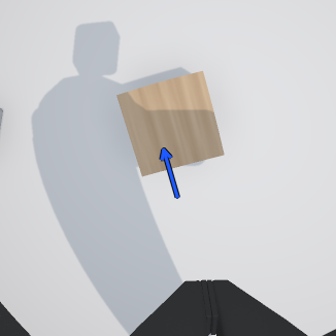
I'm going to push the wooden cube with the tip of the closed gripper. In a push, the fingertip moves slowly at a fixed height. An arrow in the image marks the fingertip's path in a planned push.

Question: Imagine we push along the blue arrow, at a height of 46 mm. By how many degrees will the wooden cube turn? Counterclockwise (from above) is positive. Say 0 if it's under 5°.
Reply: -15
